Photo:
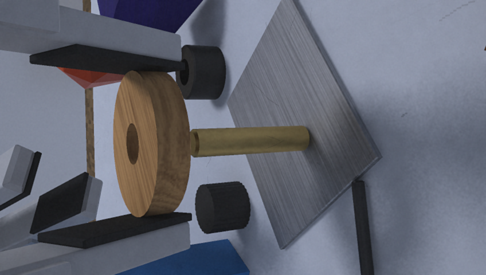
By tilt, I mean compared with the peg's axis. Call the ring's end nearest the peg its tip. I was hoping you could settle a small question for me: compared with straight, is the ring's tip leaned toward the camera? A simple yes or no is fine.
No
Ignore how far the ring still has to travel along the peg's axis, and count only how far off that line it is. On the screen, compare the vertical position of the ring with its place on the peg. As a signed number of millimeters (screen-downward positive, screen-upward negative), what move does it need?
+0.6 mm
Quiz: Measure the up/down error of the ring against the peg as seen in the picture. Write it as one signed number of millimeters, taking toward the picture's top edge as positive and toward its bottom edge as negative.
+0.6 mm
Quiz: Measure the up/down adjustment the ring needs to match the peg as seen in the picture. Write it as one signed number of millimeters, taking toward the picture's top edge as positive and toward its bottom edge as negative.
-0.6 mm
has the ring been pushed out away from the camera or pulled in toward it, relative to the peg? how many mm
pulled in toward the camera, 7.4 mm
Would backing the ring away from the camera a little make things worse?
No
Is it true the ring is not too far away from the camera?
Yes
